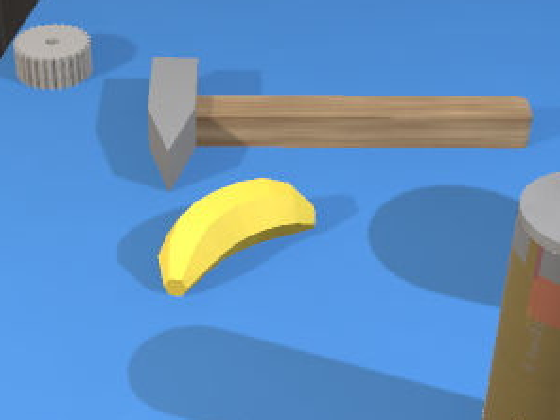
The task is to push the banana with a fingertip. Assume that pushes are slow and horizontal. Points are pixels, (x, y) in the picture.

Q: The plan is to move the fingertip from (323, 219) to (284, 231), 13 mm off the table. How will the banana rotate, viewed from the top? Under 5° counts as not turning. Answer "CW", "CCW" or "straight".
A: straight
